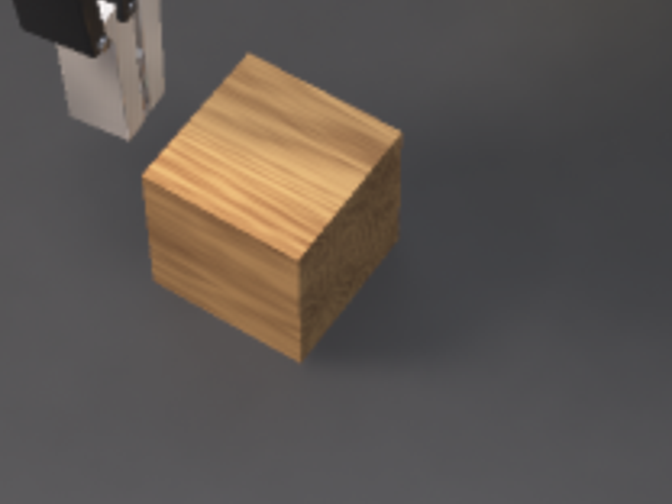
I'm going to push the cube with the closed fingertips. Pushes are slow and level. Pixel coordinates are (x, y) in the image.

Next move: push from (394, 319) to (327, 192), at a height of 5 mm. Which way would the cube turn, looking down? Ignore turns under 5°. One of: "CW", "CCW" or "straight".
CCW
